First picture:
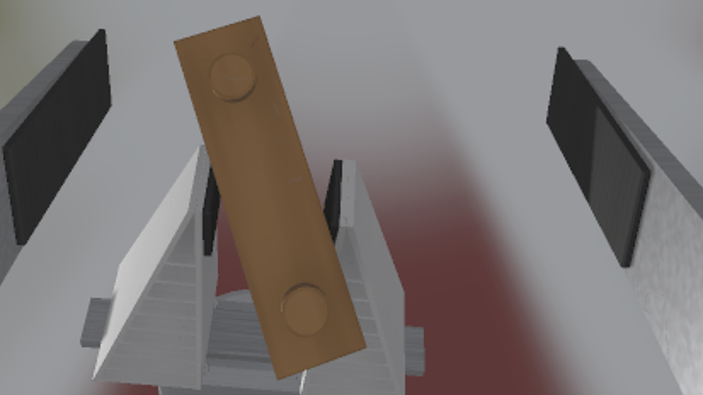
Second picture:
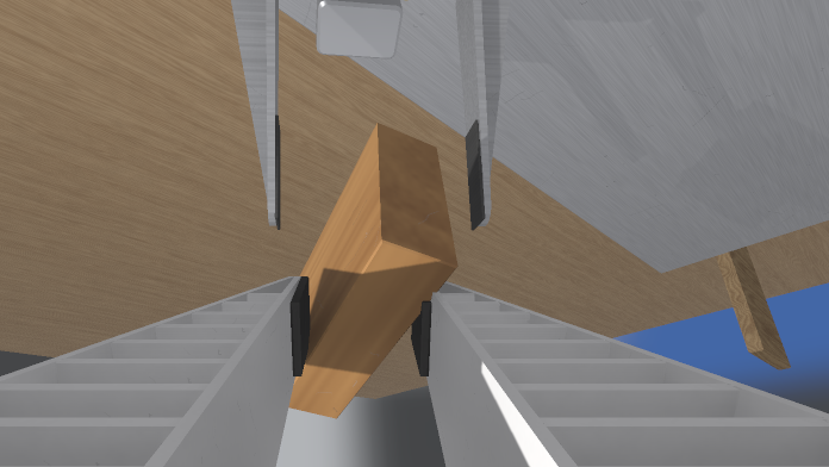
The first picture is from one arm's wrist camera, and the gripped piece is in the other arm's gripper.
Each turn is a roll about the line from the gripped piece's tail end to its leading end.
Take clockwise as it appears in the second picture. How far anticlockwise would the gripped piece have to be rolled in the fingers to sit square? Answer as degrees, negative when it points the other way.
24.0
